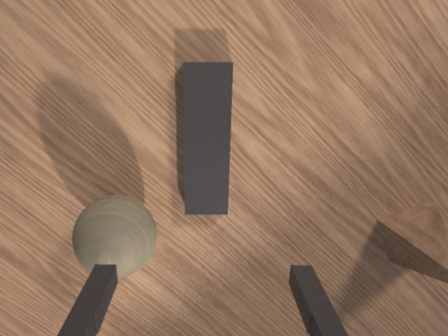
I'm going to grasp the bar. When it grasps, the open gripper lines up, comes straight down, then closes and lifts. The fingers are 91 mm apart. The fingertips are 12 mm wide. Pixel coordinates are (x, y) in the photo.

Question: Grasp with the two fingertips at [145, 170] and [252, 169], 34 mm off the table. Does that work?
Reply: No.
